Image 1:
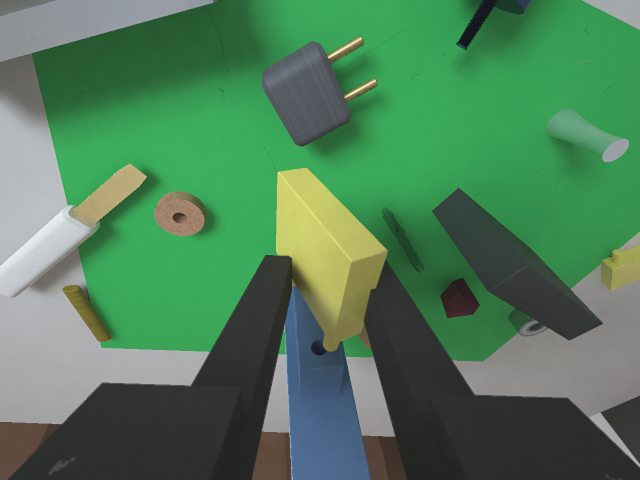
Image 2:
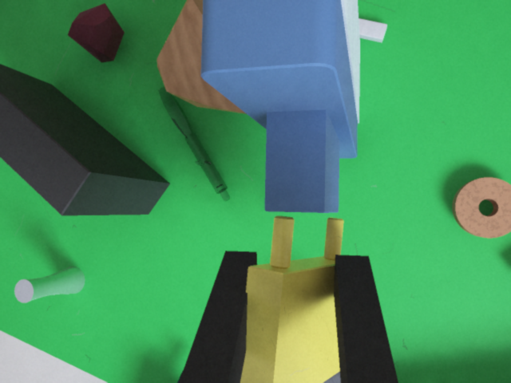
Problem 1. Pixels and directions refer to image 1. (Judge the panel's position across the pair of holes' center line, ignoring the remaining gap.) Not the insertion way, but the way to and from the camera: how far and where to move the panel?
1.6 mm farther from the camera
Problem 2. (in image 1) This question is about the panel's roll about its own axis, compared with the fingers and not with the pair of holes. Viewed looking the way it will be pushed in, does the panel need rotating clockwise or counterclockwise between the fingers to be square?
clockwise
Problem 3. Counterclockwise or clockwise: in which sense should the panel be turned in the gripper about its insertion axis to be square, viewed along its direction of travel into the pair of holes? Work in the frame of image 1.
Clockwise
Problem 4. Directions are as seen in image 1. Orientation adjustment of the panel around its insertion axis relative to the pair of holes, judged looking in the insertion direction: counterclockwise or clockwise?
clockwise
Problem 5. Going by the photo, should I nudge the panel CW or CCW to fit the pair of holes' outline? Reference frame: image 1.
Nudge it 20.6° CW.
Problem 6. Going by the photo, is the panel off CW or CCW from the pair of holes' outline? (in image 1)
It's off 20.6° CCW.
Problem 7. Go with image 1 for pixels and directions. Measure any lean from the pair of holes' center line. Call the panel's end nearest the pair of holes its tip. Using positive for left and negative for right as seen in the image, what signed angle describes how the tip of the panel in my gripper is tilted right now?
4.2°
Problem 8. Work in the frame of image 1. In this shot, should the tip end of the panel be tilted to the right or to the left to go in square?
It should be tilted to the right.
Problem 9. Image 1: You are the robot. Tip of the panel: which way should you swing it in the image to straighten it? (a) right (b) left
a
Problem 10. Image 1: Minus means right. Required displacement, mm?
-1.7 mm
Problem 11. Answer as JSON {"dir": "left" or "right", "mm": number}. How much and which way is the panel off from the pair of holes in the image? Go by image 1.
{"dir": "left", "mm": 1.7}
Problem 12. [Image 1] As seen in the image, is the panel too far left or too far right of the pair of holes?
Too far left
